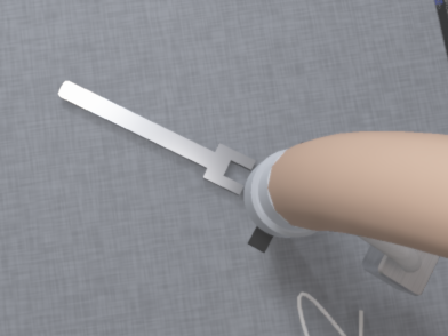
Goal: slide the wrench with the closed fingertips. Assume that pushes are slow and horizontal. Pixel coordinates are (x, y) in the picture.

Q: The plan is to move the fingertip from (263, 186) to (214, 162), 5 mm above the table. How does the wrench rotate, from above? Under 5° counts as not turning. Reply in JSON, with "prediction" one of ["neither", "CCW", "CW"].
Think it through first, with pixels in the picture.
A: In the picture, it goes mostly left.
The center of mass is at (162, 137).
The push's line passes through the center of mass.
Pushing left, through the center of mass, slides it with almost no turn.
Answer: {"prediction": "neither"}
